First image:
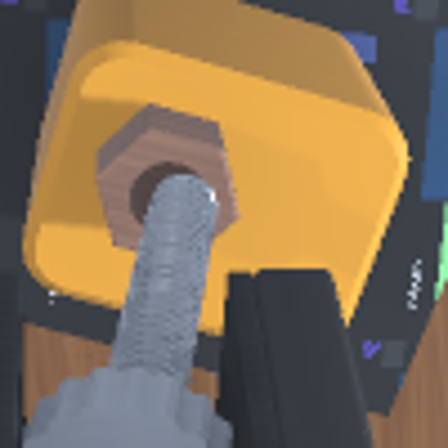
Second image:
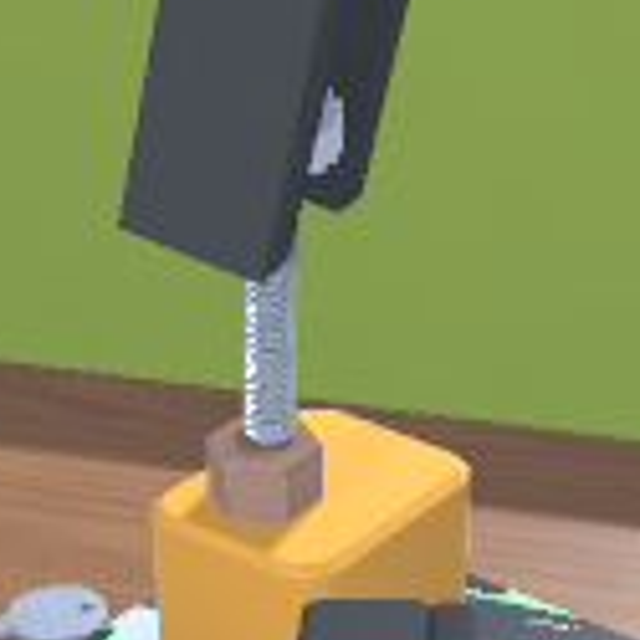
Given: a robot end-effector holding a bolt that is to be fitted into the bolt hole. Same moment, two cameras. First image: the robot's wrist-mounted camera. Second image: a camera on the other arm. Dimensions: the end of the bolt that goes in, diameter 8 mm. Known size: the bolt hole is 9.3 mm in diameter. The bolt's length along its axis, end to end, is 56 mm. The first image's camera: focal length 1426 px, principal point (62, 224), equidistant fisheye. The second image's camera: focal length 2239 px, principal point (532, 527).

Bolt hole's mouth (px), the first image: (168, 199)
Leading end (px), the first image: (184, 203)
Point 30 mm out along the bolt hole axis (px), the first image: (177, 310)
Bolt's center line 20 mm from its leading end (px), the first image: (166, 287)
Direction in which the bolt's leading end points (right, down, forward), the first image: [0.17, -0.46, 0.87]
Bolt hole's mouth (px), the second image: (263, 439)
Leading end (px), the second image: (270, 429)
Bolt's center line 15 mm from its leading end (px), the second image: (270, 350)
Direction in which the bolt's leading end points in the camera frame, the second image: [-0.08, 0.76, 0.65]
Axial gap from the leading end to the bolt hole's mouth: 0.7 mm
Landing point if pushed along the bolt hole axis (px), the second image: (270, 433)
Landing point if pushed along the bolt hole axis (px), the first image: (184, 200)

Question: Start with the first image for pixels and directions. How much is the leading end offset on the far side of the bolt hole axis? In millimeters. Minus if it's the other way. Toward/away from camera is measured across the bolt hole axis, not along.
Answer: 0.4

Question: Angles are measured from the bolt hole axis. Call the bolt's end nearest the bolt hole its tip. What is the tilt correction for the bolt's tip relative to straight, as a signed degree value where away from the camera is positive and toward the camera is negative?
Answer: +4°

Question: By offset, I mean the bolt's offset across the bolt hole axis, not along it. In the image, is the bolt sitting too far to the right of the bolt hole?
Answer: Yes

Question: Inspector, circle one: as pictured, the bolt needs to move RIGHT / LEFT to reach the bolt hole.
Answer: Left

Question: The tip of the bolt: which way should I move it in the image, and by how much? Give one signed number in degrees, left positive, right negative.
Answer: 8°

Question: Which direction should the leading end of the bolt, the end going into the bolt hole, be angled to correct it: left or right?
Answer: left
